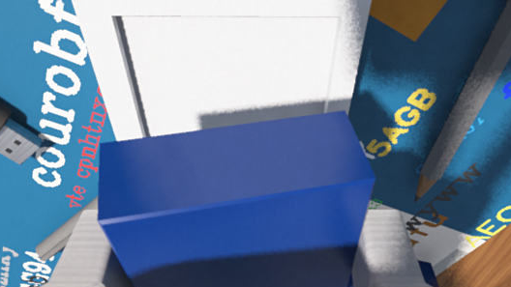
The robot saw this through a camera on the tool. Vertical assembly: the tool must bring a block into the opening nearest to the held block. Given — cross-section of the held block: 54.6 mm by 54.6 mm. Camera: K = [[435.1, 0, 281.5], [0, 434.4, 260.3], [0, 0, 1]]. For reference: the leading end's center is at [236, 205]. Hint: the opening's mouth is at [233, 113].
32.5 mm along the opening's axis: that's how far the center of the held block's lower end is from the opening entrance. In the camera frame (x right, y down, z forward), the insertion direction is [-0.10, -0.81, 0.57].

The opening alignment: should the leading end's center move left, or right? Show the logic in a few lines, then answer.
Leading end at [236, 205], opening at [233, 113]
Gap along the axis ≈ 32.5 mm
Pushed straight in, it lands at [232, 129]
Its miss has a component of 2.0 px left
Scale that way ≈ 3.23 px/mm
Offset = 2.0 / 3.23 = 0.6 mm
Answer: Right
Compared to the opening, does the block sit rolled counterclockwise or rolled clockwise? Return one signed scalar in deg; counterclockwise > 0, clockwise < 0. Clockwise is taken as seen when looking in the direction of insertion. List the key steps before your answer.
Across its leading end, its midline runs from [137, 221] to [330, 190]
Matched to the opening, that would run from [135, 217] to [329, 194]
So it's rolled about 3° counterclockwise
Answer: 3
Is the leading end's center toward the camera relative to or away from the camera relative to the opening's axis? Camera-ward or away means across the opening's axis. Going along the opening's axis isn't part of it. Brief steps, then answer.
Leading end at [236, 205], opening at [233, 113]
Gap along the axis ≈ 32.5 mm
Pushed straight in, it lands at [232, 129]
Its miss has a component of 15.9 px away from the camera
Scale that way ≈ 2.69 px/mm
Offset = 15.9 / 2.69 = 5.9 mm
Answer: Away
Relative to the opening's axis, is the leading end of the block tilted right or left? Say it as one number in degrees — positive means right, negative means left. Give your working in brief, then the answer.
Leading end at [236, 205]
20 mm back along its center line: [248, 265]
If it were straight, that would be at [239, 265]
The difference has a component of 9.2 px right
At about 4.04 px/mm, that's 9.2 / 4.04 = 2.3 mm
Its tail end leans asin(2.3 / 20) = 7° that way, so its leading end points left
Answer: -7
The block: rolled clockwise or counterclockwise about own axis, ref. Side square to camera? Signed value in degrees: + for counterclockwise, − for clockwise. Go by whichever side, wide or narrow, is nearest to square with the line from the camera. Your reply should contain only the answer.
-3
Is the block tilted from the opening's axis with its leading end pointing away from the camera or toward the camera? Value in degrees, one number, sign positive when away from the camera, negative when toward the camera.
-1
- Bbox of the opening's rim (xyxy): [110, 15, 341, 184]
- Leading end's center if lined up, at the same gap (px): [237, 190]
